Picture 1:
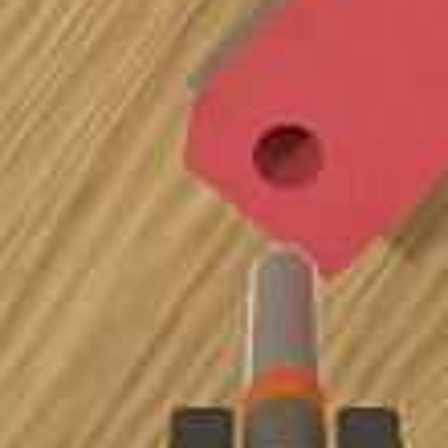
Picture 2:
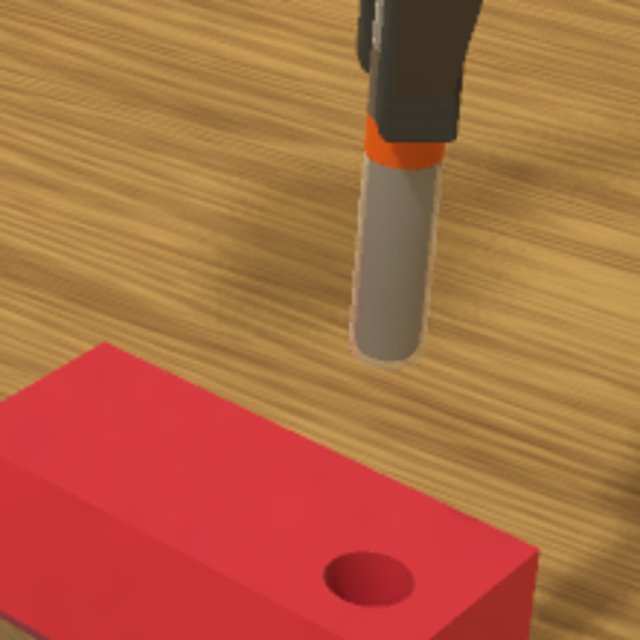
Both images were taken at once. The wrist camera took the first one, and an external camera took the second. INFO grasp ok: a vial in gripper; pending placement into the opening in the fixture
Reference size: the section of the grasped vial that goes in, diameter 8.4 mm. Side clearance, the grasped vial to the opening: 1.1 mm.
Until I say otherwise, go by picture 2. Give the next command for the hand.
It's lined up and straight, so slide it straight in.
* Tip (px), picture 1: (284, 270)
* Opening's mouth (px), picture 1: (288, 157)
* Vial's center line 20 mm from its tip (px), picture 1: (284, 371)
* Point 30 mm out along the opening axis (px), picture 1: (289, 268)
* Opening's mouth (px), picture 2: (369, 578)
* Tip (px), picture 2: (385, 352)
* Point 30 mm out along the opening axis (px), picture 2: (388, 359)
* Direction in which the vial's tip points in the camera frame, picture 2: [-0.01, 0.89, 0.45]
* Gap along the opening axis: 31 mm
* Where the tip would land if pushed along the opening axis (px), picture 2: (365, 582)
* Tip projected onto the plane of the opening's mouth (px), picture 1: (284, 154)
